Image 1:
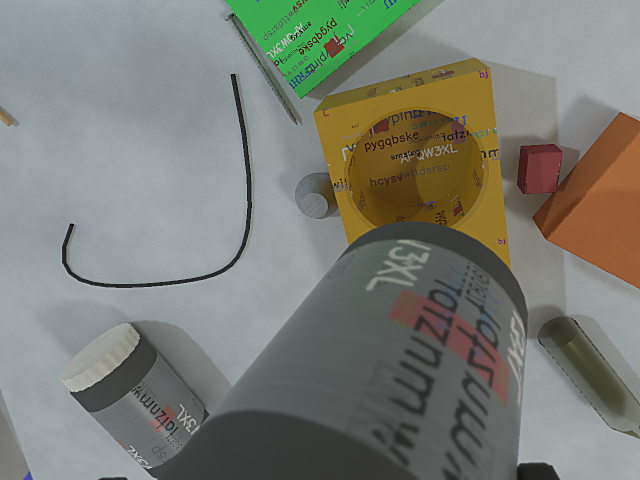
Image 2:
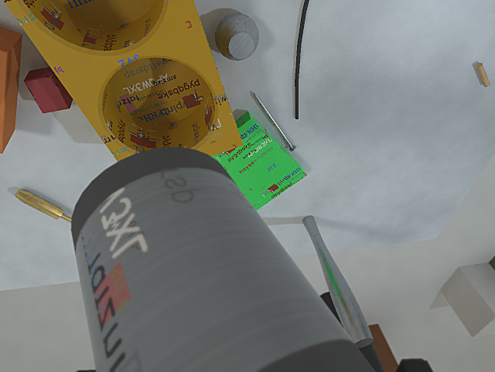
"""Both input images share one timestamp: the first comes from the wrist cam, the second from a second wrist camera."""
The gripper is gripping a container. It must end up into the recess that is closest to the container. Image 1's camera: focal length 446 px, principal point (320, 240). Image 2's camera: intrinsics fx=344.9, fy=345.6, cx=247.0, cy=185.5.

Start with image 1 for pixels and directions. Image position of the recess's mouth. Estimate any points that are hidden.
(414, 179)
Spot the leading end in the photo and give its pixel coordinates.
(423, 306)
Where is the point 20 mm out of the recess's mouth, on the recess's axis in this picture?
(415, 193)
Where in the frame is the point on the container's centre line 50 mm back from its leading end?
(375, 419)
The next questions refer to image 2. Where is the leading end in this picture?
(158, 212)
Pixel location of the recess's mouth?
(160, 113)
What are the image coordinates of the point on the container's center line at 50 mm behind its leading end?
(206, 318)
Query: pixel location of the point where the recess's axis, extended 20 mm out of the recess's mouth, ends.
(161, 131)
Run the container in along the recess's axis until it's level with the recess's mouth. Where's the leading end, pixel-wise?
(156, 98)
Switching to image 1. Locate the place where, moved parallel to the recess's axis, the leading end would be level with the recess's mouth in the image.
(414, 198)
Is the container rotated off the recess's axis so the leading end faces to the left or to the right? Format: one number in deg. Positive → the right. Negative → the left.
16
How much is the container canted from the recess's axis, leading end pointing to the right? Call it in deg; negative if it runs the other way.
16
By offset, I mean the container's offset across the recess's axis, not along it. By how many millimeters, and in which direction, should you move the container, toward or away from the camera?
10.3 mm toward the camera
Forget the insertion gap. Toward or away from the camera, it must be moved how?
Toward the camera
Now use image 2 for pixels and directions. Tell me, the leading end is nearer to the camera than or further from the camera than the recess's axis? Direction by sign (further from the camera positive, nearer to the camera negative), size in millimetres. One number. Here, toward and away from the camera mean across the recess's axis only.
-10.1
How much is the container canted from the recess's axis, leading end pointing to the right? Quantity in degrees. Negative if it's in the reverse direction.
-16
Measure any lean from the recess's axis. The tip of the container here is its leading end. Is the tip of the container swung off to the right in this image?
No.
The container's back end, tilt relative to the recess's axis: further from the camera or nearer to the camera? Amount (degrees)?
nearer, 3°
